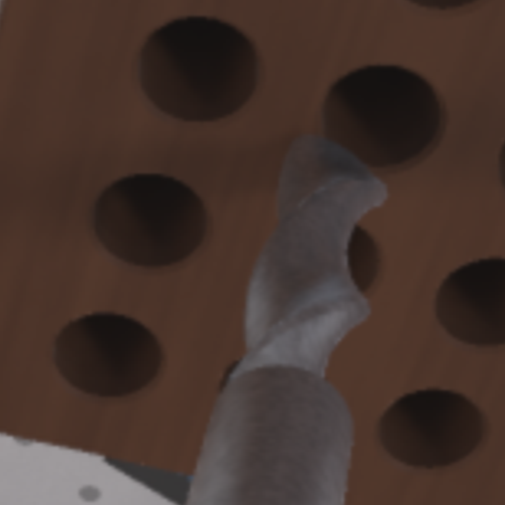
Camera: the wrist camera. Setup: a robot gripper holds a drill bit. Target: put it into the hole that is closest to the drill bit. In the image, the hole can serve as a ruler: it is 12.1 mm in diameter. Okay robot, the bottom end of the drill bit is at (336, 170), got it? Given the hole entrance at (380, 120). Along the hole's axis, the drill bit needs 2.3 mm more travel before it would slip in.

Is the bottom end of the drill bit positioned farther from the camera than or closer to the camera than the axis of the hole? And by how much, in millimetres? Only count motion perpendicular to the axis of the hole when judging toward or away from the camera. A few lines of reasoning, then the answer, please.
Leading end at (336, 170), hole at (380, 120)
Gap along the axis ≈ 2.3 mm
Pushed straight in, it lands at (336, 157)
Its miss has a component of 34.3 px farther from the camera
Scale that way ≈ 8.34 px/mm
Offset = 34.3 / 8.34 = 4.1 mm
So: farther, 4.1 mm
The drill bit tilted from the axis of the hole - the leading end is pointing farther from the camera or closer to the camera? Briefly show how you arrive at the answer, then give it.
If it were straight, the drill bit would be seen about 34° from end-on
It's seen about 21° from end-on
Its tail end leans 34 - 21 = 13° closer to the camera, so its leading end points farther from the camera
So: farther
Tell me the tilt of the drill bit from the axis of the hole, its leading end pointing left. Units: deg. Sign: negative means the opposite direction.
-5
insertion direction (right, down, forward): [0.01, -0.64, 0.77]
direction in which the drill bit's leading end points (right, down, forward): [0.12, -0.45, 0.89]
